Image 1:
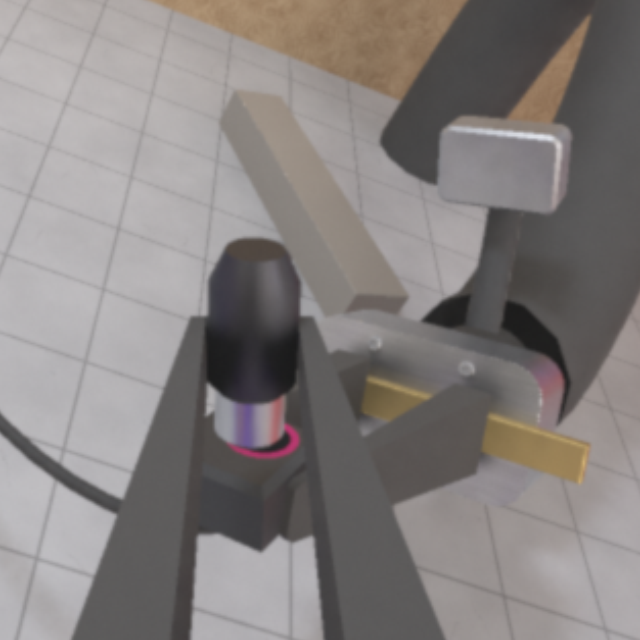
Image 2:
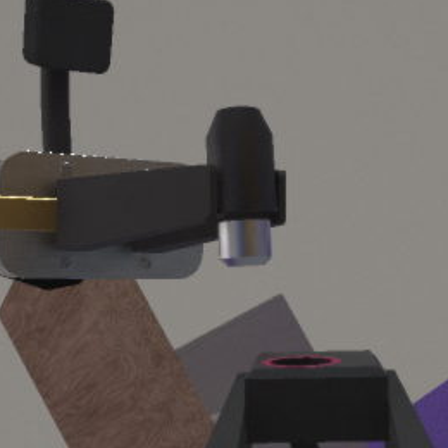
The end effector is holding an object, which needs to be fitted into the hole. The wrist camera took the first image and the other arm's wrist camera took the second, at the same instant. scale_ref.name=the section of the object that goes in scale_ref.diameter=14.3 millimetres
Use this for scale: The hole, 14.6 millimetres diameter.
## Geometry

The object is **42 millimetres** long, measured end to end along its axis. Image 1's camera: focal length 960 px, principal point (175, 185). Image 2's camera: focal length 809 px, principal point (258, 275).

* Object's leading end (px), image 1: (248, 435)
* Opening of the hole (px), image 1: (261, 437)
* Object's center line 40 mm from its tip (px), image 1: (255, 259)
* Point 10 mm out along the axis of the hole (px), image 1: (263, 401)
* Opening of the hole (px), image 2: (301, 361)
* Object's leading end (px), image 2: (246, 266)
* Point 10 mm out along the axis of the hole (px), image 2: (300, 318)
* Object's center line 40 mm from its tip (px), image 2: (238, 118)
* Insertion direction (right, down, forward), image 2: [0.03, 1.00, 0.03]
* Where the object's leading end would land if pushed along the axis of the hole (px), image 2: (248, 346)
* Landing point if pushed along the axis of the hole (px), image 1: (245, 524)
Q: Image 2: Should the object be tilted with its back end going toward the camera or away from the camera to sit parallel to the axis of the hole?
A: Toward
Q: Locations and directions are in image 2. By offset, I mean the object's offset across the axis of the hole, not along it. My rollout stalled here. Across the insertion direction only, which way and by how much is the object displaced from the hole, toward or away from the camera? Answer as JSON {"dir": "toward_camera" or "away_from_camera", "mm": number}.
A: {"dir": "away_from_camera", "mm": 33}
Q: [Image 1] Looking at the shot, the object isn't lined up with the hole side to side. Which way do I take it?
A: Right
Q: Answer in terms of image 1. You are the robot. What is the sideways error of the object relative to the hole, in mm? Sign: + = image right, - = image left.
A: -3 mm
